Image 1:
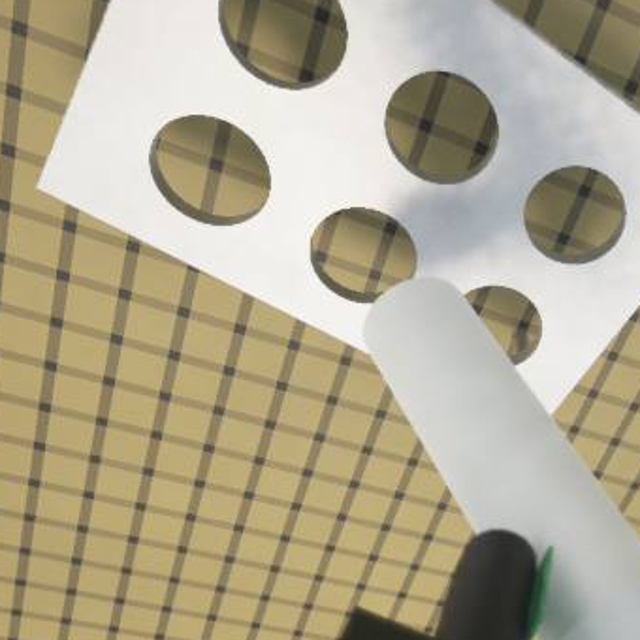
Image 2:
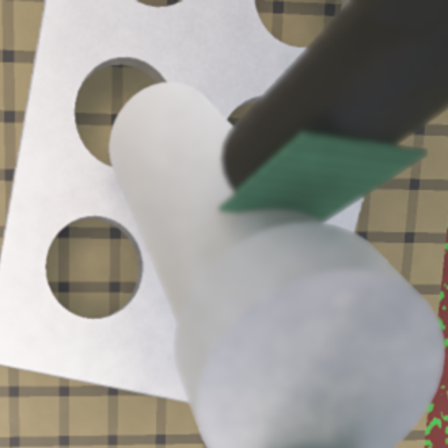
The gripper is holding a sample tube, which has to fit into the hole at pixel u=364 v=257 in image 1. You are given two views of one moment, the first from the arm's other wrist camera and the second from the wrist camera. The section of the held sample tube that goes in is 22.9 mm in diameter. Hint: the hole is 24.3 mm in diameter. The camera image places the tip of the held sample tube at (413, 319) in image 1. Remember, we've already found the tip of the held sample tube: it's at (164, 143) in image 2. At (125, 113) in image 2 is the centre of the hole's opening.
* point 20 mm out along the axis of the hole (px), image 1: (355, 296)
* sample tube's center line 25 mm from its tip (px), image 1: (463, 395)
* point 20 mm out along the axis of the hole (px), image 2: (143, 89)
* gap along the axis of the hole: 27.6 mm
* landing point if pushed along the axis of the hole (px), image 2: (136, 169)
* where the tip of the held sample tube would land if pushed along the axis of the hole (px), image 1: (419, 263)
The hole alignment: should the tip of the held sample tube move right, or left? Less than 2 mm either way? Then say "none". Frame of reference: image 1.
left
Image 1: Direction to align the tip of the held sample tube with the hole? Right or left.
left
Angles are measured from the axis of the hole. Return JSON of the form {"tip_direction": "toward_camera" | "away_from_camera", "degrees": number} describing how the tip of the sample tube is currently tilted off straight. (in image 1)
{"tip_direction": "toward_camera", "degrees": 6}
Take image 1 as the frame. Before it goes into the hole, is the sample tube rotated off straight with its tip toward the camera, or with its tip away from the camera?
It's rotated with its tip toward the camera.
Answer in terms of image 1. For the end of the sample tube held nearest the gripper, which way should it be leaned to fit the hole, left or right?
left
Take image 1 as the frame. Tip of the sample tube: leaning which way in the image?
Left
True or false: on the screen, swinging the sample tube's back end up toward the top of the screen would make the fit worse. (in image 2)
False
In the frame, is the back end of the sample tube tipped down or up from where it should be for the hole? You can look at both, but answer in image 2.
down
